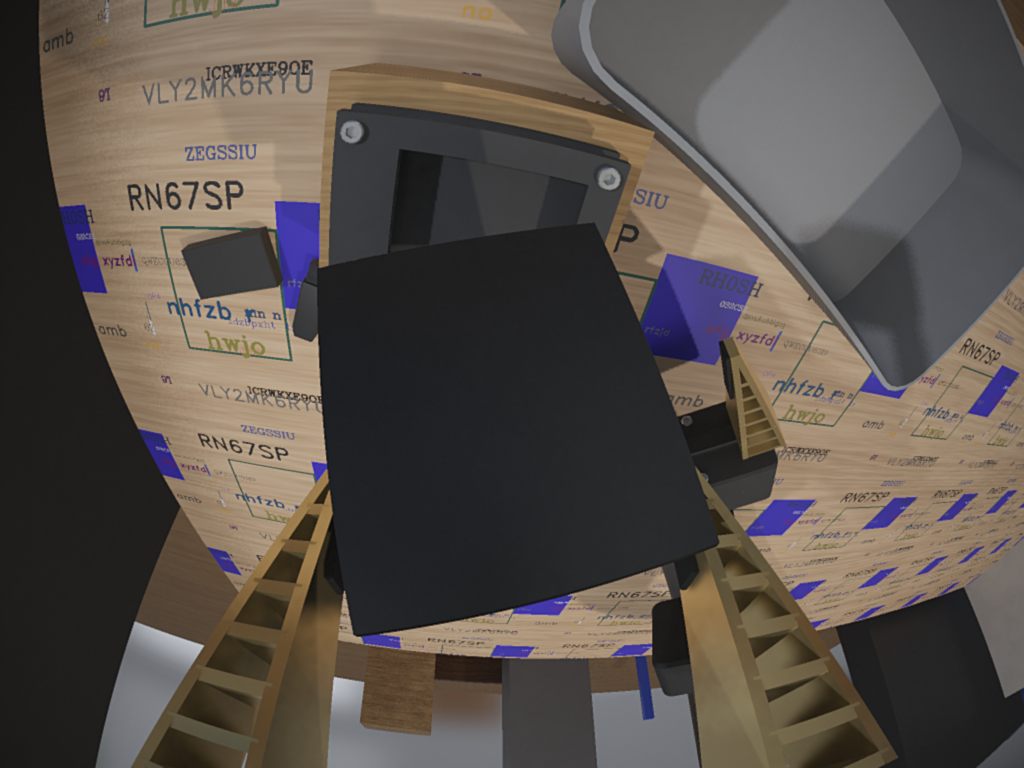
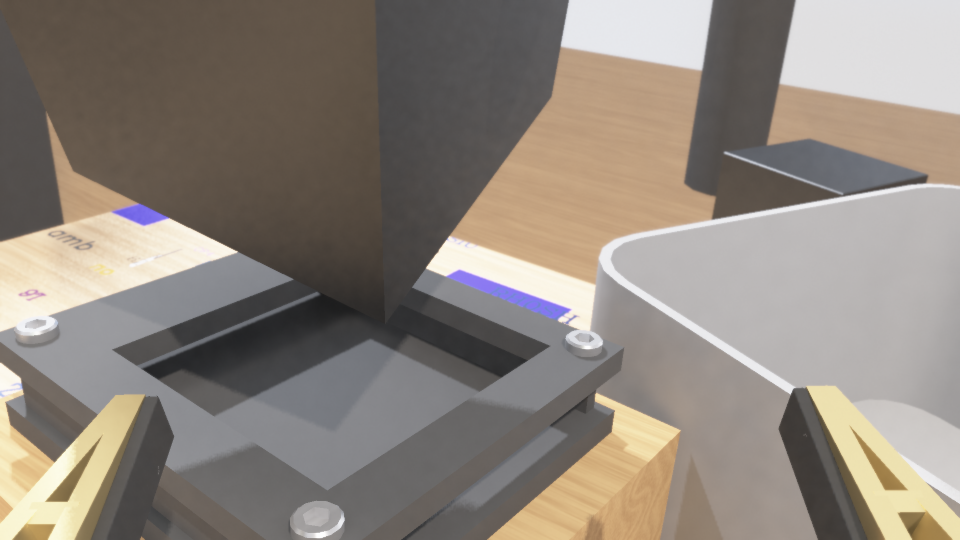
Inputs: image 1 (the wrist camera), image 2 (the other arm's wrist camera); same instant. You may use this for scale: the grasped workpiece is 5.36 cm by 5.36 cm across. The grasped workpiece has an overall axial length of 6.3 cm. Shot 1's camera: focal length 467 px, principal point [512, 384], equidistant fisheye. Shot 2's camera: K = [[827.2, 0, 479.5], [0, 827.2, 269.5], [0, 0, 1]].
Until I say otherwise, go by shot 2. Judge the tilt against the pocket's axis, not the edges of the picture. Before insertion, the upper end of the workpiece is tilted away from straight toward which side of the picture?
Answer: Left

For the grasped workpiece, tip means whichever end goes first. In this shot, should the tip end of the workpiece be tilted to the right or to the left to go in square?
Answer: It should be tilted to the left.

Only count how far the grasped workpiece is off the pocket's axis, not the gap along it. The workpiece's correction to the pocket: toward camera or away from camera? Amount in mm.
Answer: Toward camera, 0.8 mm.

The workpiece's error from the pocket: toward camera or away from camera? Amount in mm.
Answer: Away from camera, 0.8 mm.

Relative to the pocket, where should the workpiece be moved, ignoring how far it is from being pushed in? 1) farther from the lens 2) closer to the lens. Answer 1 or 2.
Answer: 2

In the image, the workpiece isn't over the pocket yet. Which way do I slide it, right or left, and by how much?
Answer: Right, 0.9 mm

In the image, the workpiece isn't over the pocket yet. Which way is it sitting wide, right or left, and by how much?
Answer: Left, 0.9 mm

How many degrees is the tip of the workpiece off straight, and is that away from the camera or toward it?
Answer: 27°, away from the camera

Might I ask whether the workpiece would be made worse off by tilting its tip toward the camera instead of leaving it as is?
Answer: No

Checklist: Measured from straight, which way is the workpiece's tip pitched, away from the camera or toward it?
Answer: The tip is pitched 27° away from the camera.

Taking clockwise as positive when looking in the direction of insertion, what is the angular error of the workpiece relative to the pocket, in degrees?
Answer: -13°
